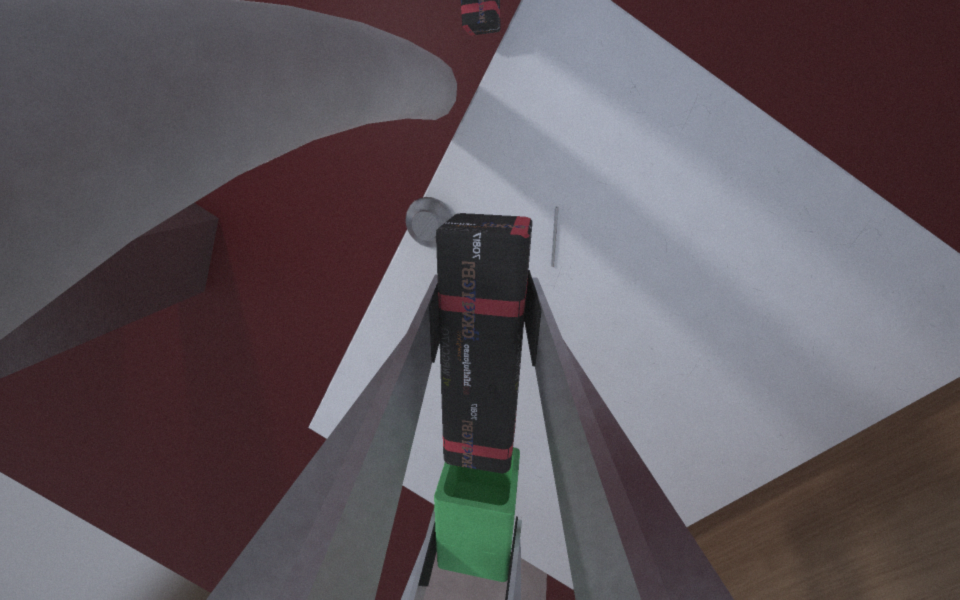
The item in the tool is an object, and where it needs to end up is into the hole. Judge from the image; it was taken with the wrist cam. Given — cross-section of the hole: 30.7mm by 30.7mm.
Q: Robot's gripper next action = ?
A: It's lined up and straight, so guide it straight in.
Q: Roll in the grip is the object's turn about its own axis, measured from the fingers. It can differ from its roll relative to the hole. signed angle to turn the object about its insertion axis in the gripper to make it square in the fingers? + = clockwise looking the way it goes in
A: -8°
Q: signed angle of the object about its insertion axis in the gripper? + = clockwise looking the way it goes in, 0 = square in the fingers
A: +8°
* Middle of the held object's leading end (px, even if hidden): (481, 443)
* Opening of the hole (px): (480, 471)
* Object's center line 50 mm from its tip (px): (483, 352)
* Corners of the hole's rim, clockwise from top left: (456, 442), (514, 451), (508, 507), (441, 494)
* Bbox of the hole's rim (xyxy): [441, 442, 514, 507]
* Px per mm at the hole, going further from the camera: 1.8
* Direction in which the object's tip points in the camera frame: [-0.02, 0.91, 0.42]
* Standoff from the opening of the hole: 19 mm
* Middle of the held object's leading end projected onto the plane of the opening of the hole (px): (480, 471)
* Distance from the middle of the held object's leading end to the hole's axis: 0 mm
